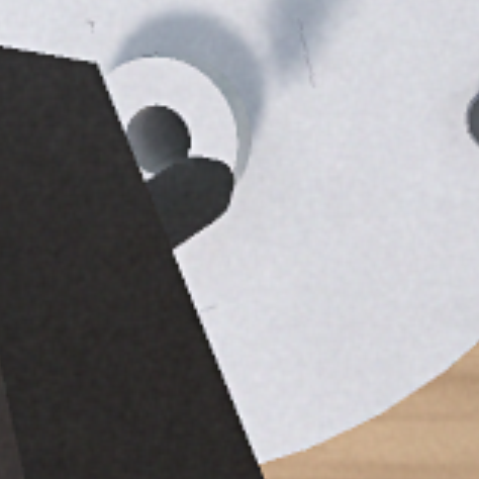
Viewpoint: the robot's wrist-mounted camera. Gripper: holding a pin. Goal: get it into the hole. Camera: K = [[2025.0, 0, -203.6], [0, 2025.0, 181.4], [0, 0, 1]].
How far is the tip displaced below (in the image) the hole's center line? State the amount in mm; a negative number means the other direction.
+4.2

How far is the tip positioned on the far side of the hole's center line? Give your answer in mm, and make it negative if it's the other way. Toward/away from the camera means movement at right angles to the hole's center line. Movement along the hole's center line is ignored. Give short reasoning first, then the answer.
Tip at [215, 178], hole at [157, 139]
Gap along the axis ≈ 3.9 mm
Pushed straight in, it lands at [234, 170]
Its miss has a component of 60.2 px closer to the camera
Scale that way ≈ 12.6 px/mm
Offset = 60.2 / 12.6 = 4.8 mm
So: -4.8

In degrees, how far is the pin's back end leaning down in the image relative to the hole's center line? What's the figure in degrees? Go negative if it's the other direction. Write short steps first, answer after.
Tip at [215, 178]
10 mm back along its center line: [156, 216]
If it were straight, that would be at [160, 201]
The difference has a component of 12.5 px down in the image
At about 14.78 px/mm, that's 12.5 / 14.78 = 0.8 mm
Its back end leans asin(0.8 / 10) = 5° that way, so its tip points up in the image
So: +5

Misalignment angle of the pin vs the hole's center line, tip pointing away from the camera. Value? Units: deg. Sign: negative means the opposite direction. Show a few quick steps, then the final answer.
If it were straight, the pin would be seen about 23° from end-on
It's seen about 28° from end-on
Its back end leans 28 - 23 = 5° farther from the camera, so its tip points closer to the camera
So: -5
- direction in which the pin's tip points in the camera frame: [0.56, -0.26, 0.79]
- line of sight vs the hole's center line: 24°
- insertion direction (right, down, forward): [0.54, -0.16, 0.83]
